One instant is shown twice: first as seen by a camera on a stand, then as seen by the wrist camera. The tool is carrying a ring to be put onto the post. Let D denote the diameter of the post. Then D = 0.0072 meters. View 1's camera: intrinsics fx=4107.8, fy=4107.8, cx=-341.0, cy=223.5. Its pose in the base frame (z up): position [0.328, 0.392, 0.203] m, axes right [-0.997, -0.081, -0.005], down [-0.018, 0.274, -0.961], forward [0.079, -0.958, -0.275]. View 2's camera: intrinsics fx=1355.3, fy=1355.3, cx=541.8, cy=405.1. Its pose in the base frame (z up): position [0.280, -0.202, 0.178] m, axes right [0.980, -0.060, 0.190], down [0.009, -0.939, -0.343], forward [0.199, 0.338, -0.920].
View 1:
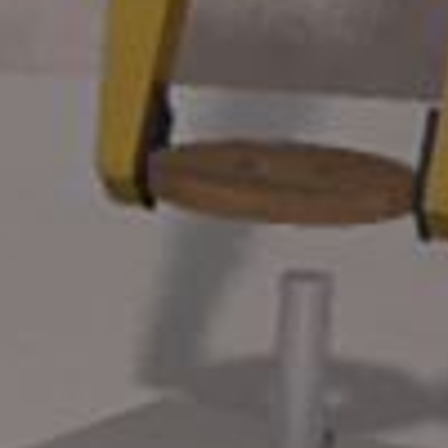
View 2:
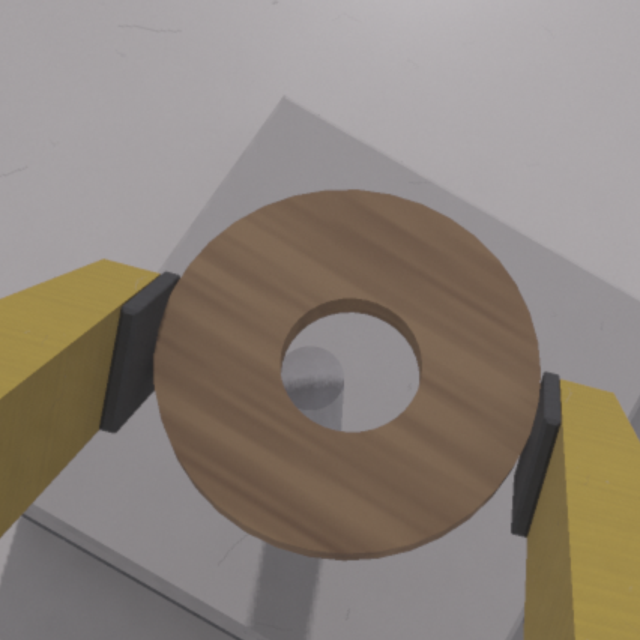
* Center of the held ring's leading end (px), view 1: (282, 196)
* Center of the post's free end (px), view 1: (307, 276)
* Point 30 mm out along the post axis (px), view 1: (324, 59)
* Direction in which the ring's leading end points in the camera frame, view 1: [-0.04, 0.97, 0.22]
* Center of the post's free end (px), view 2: (310, 378)
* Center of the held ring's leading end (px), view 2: (350, 376)
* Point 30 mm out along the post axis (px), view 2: (307, 272)
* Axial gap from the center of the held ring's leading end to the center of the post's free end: 10.3 mm
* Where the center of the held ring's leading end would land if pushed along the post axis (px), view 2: (348, 406)
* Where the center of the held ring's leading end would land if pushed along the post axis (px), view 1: (276, 269)
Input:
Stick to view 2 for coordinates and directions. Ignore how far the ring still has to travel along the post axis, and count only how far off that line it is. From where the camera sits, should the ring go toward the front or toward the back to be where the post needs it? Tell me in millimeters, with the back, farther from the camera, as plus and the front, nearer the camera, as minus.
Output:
+3.0 mm
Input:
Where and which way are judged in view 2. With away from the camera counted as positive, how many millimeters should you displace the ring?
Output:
3.0 mm
